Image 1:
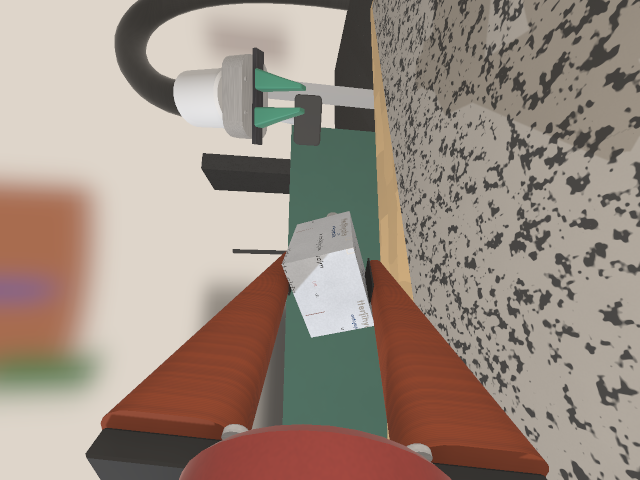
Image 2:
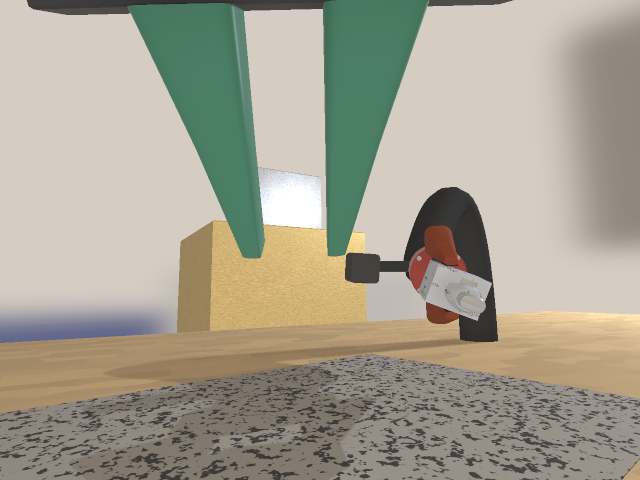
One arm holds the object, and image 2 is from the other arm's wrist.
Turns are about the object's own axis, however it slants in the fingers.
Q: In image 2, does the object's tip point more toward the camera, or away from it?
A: Toward

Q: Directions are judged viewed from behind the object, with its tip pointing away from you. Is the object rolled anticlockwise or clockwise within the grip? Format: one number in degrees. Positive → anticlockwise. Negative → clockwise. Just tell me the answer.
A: +21
